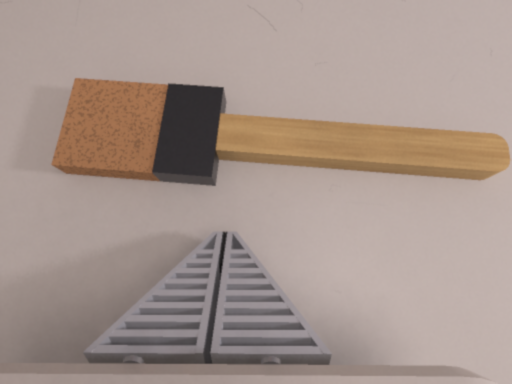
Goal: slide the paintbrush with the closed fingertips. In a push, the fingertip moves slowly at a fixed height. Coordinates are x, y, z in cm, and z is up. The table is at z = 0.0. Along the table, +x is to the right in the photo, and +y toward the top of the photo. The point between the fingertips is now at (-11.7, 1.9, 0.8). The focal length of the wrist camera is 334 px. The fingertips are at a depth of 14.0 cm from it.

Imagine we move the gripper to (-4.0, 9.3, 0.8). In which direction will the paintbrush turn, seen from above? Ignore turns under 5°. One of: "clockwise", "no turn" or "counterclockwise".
counterclockwise

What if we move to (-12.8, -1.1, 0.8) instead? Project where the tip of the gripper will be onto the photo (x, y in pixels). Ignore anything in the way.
(196, 318)
